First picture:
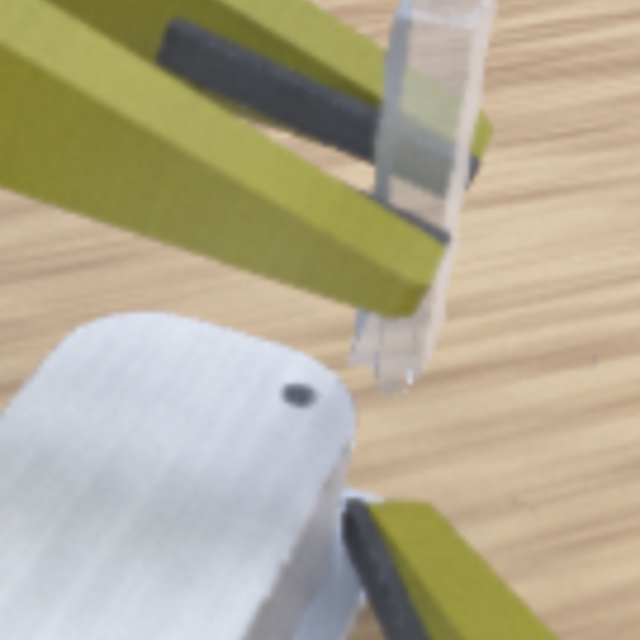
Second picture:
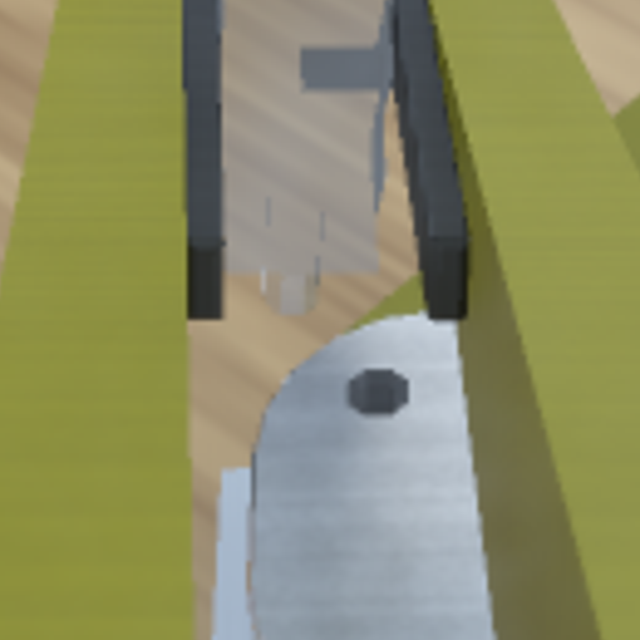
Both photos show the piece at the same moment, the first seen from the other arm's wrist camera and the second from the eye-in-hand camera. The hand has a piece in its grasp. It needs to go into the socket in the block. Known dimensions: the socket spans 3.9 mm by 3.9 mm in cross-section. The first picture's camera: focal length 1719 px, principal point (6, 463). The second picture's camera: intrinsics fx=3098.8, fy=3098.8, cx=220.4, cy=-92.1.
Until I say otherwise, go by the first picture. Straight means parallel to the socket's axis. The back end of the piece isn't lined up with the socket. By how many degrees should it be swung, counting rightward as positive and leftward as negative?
+3°

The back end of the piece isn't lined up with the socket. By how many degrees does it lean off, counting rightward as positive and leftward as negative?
-3°

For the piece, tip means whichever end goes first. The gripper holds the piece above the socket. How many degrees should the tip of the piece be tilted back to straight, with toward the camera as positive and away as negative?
+6°

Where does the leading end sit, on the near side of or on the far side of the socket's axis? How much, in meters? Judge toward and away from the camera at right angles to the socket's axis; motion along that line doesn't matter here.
Far side, 0.0039 m

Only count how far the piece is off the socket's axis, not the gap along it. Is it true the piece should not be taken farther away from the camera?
Yes
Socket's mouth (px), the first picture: (299, 394)
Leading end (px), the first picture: (390, 386)
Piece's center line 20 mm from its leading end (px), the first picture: (412, 231)
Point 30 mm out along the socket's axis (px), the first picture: (345, 137)
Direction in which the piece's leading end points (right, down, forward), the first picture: [0.05, 0.71, 0.70]
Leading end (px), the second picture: (290, 296)
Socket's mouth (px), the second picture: (377, 392)
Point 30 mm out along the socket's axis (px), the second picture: (346, 26)
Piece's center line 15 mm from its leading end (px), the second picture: (298, 131)
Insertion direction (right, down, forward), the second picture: [0.09, 0.78, 0.62]
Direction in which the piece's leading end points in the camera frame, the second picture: [-0.02, 0.75, 0.66]
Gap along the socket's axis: 0.0004 m
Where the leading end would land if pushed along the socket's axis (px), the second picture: (291, 300)
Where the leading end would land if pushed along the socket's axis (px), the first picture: (390, 388)
